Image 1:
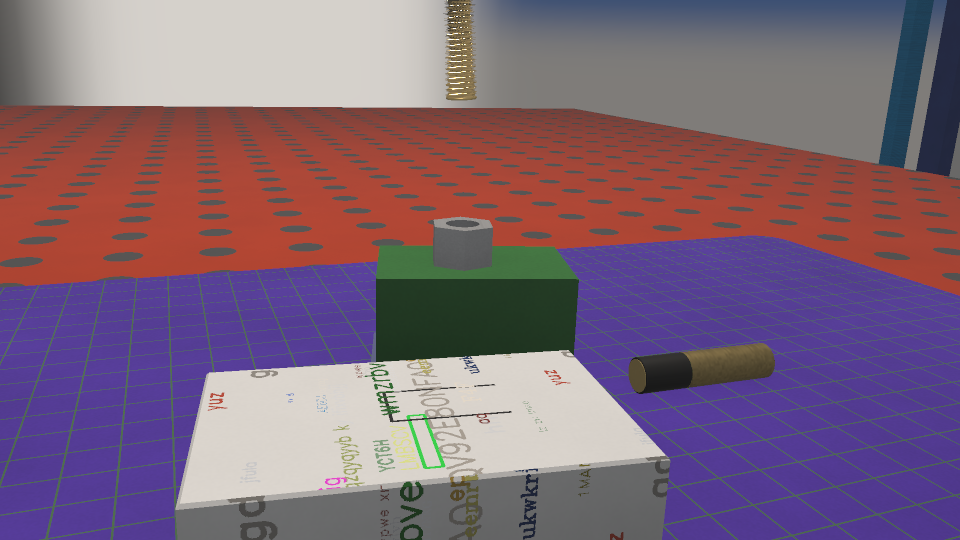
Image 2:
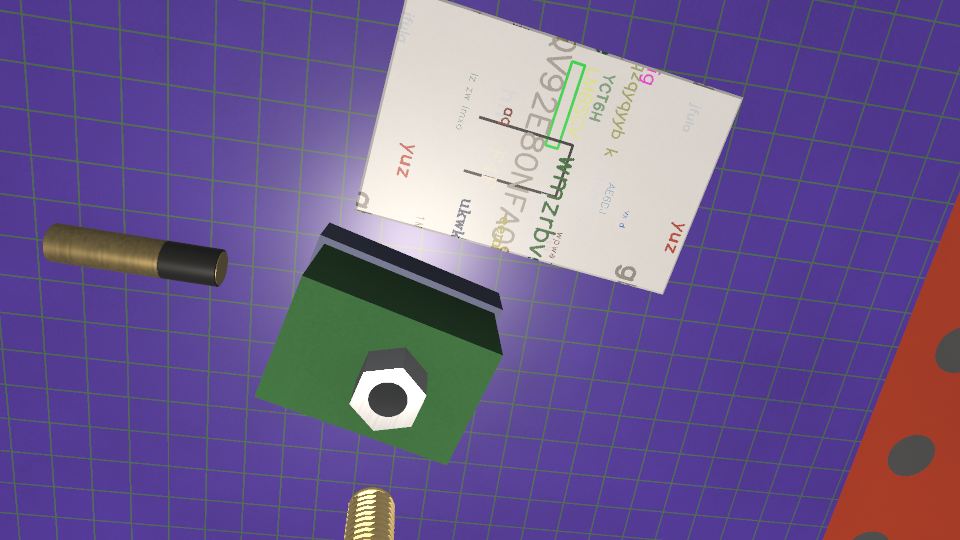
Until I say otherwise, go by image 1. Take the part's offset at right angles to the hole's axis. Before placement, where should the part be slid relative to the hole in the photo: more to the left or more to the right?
It should be slid more to the right.

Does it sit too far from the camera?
Yes.

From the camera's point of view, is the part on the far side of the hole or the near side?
The far side

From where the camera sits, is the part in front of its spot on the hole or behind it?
behind

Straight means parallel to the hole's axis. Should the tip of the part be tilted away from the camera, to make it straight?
No

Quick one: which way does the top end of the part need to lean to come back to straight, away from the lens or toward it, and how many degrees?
Away from the lens, 2°

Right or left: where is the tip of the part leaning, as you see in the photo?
right

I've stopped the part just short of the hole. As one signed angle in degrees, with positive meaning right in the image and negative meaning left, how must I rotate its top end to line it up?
3°
